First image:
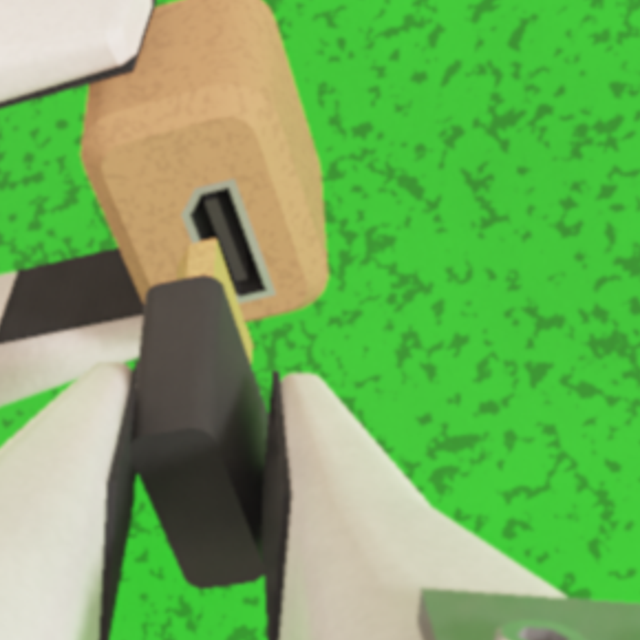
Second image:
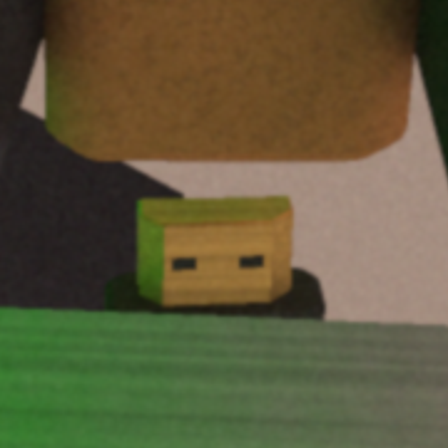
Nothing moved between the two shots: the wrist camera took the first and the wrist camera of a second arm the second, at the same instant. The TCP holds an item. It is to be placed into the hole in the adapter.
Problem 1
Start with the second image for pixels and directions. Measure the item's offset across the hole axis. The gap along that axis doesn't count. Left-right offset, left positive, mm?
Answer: -2.5 mm

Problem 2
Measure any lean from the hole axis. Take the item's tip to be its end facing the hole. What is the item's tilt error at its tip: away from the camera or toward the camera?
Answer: The tip is off by 1.6° away from the camera.

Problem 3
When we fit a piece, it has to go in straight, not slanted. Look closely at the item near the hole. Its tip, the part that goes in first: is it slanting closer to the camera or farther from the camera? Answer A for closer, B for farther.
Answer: B
